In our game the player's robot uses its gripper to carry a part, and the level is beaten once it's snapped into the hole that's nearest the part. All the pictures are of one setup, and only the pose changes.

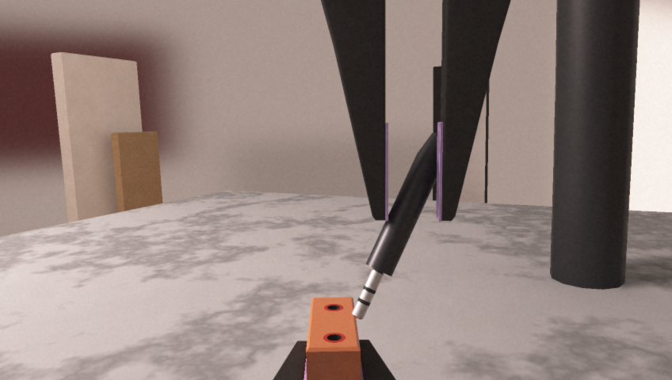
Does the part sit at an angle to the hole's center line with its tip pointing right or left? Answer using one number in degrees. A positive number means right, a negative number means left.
-26
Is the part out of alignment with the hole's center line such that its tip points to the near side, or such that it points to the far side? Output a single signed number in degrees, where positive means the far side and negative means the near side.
-13
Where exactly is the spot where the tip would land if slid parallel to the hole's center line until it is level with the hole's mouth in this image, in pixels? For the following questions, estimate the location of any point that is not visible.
[356, 338]

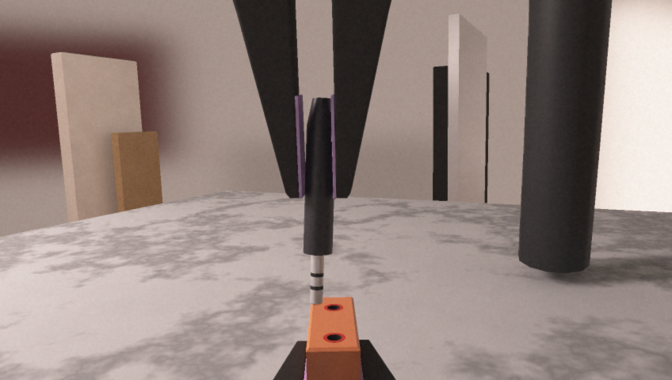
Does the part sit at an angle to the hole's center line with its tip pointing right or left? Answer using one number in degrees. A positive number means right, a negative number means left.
-3
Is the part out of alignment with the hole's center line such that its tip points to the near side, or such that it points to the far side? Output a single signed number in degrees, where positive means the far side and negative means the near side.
-4
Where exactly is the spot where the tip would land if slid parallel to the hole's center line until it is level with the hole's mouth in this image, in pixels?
[317, 338]

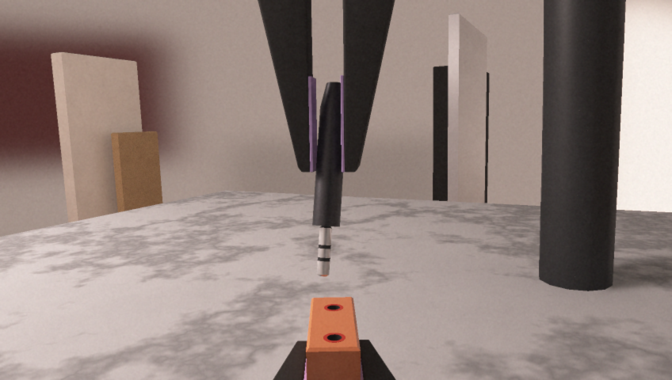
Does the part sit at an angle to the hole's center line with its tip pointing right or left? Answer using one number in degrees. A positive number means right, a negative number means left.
-5
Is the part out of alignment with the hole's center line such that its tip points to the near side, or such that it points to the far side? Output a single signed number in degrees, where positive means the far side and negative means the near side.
-11
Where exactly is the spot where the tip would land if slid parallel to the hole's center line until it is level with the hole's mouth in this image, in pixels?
[323, 329]

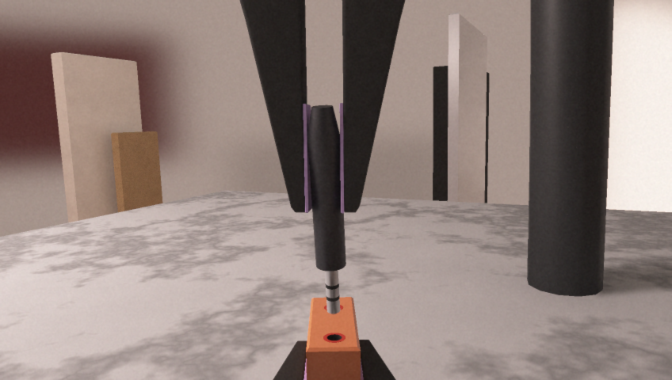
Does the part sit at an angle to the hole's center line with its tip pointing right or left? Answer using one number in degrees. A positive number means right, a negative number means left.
2
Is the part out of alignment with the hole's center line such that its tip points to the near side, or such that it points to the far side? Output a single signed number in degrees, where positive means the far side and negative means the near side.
9
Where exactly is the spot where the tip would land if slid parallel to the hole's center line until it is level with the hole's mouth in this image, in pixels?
[334, 340]

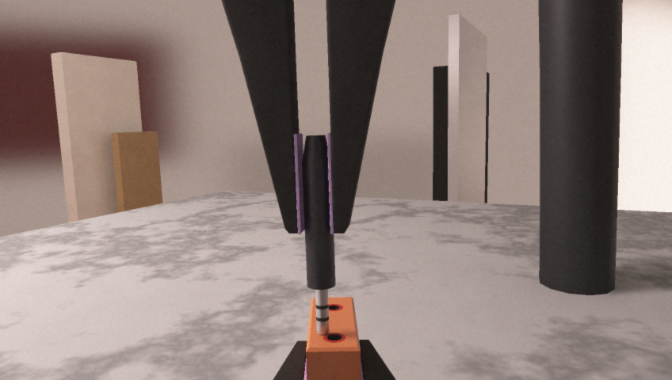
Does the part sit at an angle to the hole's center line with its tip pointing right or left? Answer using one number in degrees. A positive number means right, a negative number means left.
1
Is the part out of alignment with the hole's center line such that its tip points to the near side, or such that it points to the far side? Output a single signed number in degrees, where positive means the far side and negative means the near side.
0
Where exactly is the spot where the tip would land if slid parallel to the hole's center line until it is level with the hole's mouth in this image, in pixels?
[323, 334]

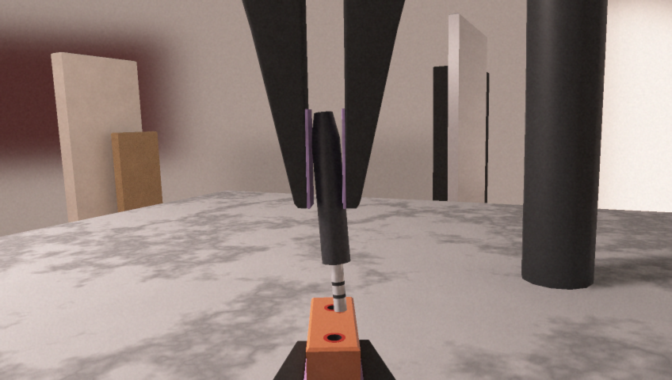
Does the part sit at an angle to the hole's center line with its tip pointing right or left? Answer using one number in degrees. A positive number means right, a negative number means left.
4
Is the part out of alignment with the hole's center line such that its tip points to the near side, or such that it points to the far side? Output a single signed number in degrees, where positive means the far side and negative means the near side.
-4
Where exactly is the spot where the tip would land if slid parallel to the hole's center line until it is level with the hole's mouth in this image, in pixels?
[341, 334]
